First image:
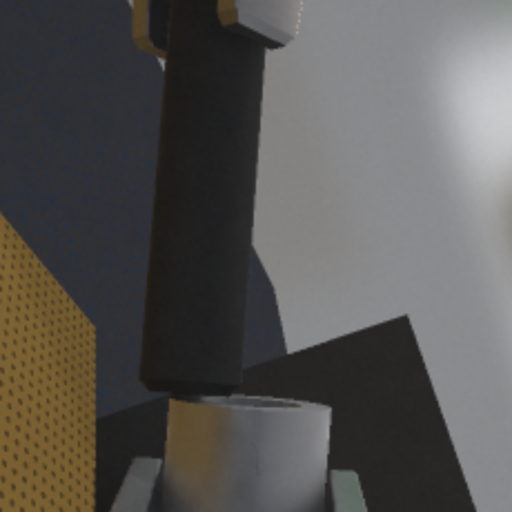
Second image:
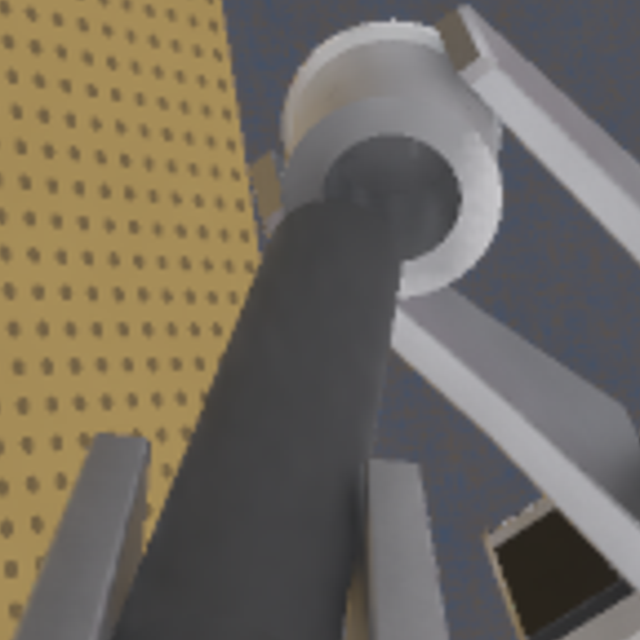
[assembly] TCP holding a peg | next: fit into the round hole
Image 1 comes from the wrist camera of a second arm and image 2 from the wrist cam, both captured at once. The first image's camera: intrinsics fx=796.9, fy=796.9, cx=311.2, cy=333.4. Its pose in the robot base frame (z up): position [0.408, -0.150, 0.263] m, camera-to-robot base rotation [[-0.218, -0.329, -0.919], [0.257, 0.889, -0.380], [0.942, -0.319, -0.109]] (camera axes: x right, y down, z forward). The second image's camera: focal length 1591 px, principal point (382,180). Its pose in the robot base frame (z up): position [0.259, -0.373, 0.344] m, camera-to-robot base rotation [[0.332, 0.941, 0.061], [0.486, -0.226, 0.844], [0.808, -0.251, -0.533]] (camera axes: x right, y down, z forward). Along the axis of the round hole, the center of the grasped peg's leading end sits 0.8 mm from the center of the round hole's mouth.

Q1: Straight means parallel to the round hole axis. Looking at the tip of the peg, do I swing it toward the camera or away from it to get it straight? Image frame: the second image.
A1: Toward
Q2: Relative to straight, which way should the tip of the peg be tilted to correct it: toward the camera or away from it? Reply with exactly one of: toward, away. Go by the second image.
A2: toward
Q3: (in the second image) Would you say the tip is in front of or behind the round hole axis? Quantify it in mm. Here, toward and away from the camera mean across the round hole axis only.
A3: Behind, 8.6 mm
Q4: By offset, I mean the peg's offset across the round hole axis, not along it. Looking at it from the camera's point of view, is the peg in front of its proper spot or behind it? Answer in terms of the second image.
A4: behind
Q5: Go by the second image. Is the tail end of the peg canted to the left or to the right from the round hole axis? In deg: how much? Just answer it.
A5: Left, 4 degrees
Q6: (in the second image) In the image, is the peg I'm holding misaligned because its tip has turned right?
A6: Yes
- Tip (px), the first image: (189,394)
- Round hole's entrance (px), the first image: (251,402)
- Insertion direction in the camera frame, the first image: [-0.08, 1.00, -0.01]
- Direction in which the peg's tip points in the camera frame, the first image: [-0.06, 0.99, -0.10]
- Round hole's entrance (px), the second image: (391,199)
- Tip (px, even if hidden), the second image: (335,258)
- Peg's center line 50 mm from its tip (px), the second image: (286,433)
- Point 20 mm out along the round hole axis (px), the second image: (390,265)
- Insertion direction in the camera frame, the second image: [0.01, -0.38, 0.92]
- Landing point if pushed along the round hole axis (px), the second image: (335,255)
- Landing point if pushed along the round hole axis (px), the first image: (189,398)
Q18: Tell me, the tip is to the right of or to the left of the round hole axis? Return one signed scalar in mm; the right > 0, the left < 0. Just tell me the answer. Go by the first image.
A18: -11.0
